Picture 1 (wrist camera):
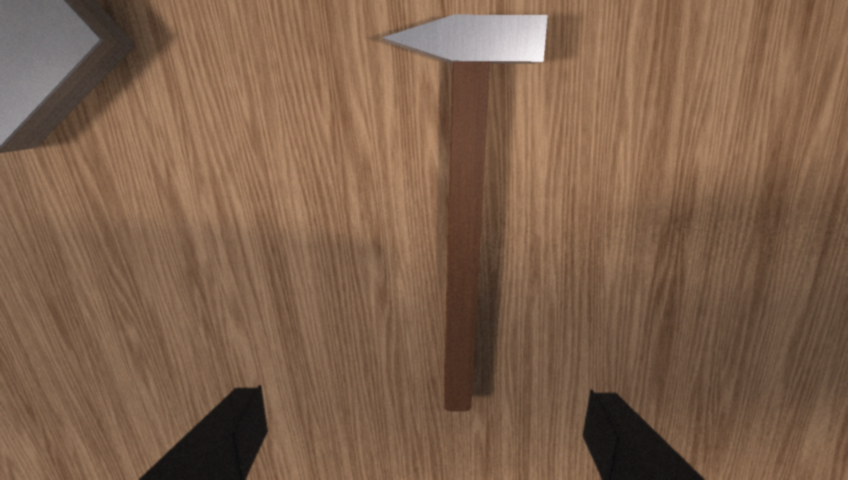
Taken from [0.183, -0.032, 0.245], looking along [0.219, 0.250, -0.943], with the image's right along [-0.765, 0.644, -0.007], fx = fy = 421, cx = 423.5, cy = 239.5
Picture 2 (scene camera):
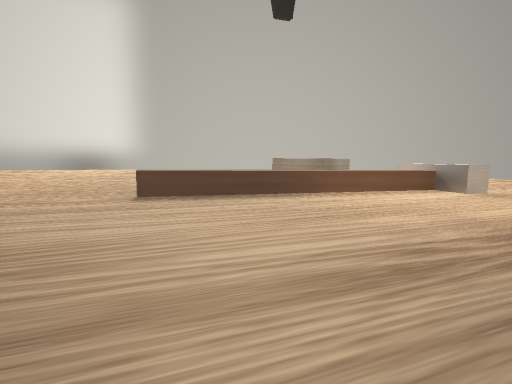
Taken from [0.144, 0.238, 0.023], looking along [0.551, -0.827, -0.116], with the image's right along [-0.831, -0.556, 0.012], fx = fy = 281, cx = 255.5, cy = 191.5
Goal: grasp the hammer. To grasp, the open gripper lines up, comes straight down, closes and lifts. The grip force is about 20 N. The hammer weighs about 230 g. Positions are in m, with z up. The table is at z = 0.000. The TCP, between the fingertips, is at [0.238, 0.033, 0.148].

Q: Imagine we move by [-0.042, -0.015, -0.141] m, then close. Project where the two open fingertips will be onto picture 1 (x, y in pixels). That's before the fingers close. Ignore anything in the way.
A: [385, 178] and [545, 180]

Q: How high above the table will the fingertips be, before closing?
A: 0.007 m

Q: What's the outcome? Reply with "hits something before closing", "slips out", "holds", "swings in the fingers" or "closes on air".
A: holds

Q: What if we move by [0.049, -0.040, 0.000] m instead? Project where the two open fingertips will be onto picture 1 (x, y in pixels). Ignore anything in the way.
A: [45, 409] and [364, 413]

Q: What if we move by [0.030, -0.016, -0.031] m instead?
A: [208, 361] and [461, 365]

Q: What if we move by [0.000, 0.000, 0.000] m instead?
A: [265, 407] and [585, 412]
